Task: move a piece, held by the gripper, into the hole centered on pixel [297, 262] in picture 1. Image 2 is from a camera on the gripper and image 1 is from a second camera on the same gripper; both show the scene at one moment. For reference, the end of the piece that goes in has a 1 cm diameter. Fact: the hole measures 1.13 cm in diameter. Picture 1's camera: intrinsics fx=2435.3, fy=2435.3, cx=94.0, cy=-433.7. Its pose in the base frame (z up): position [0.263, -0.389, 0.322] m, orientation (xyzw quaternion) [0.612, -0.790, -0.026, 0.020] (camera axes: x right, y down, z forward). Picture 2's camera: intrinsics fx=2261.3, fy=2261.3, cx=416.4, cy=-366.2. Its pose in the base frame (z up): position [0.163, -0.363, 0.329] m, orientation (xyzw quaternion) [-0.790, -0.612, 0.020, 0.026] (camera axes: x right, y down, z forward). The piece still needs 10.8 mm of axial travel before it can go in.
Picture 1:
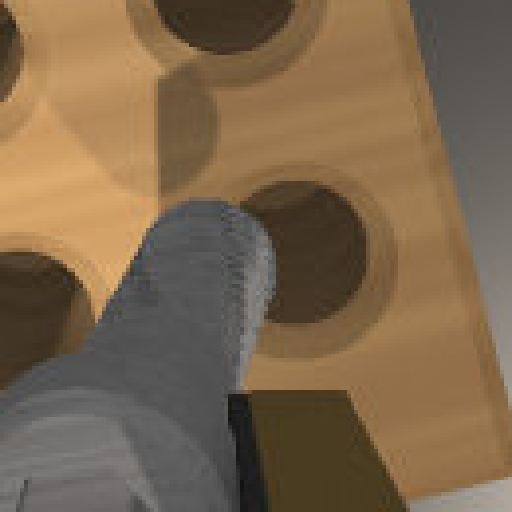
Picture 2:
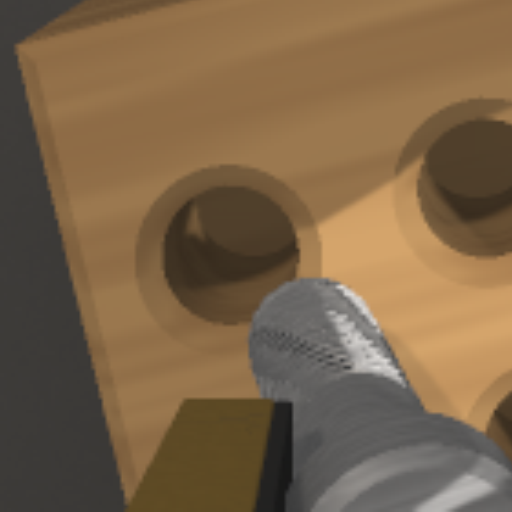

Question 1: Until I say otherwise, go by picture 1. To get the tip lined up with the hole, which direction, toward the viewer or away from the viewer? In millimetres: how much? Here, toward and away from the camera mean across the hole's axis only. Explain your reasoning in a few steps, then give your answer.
Picture 1: tip at (208, 264), hole at (297, 262)
Picture 2: tip at (310, 339), hole at (228, 260)
Let g be the gap along the axis, d the offset away from picture 1's camera, and s the offset to the right in picture 1
s ≈ -6.4 mm
In picture 1 it looks -1.2 mm out along the axis: 0.35 g + 0.94 d + 0.05 s = -1.2
In picture 2 it looks 3.1 mm out along the axis: 0.22 g - 0.83 d + 0.52 s = 3.1
Solving: g = 10.7 mm, d = -4.9 mm
So: away, 4.9 mm
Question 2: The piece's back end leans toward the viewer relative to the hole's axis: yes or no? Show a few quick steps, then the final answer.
Tip at (208, 264)
30 mm back along its center line: (141, 418)
If it were straight, that would be at (232, 445)
The difference has a component of 39.5 px toward the viewer
At about 16.7 px/mm, that's 39.5 / 16.7 = 2.4 mm
Its back end leans asin(2.4 / 30) = 5° that way, so its tip points away from the viewer
So: yes
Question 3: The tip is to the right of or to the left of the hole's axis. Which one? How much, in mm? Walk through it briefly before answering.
Tip at (208, 264), hole at (297, 262)
Gap along the axis ≈ 10.8 mm
Pushed straight in, it lands at (202, 214)
Its miss has a component of 84.8 px to the left
Scale that way ≈ 13.32 px/mm
Offset = 84.8 / 13.32 = 6.4 mm
So: left, 6.4 mm
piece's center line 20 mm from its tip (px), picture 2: (350, 425)
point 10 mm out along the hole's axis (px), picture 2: (217, 287)
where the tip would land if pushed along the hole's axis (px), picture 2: (317, 306)
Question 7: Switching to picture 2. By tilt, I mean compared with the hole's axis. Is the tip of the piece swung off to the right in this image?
No.
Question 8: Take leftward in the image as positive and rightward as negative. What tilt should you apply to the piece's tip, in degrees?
-10°
